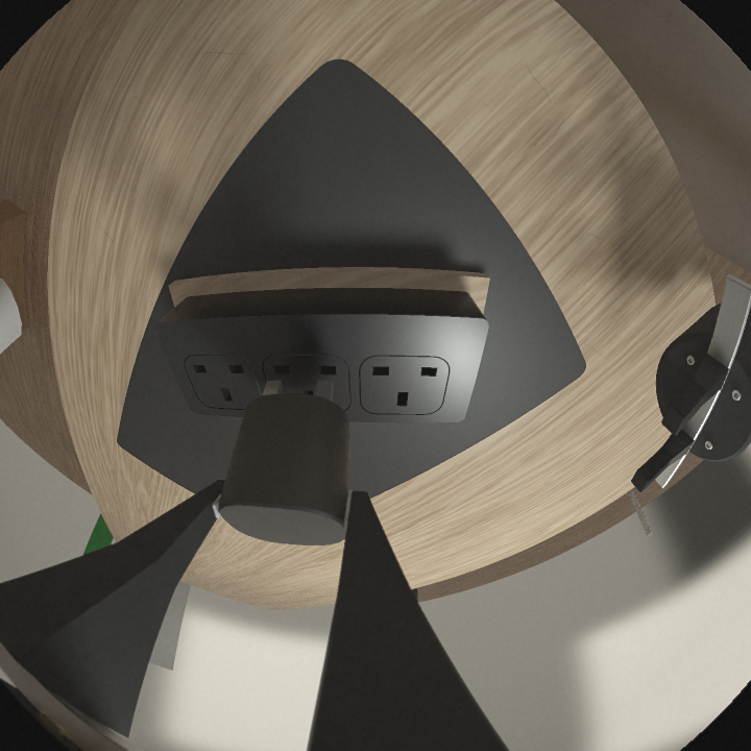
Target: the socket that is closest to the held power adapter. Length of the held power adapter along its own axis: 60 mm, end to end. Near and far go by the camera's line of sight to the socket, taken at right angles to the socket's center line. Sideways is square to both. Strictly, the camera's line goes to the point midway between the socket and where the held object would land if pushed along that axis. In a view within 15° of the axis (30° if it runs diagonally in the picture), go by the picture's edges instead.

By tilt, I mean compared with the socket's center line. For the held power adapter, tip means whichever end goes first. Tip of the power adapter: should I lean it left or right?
Right.
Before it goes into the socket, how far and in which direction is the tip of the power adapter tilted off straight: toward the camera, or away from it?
4° toward the camera
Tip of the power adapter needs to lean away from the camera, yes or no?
Yes
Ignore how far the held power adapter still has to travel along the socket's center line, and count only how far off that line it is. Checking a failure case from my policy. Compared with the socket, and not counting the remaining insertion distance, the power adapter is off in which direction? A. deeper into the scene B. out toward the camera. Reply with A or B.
B
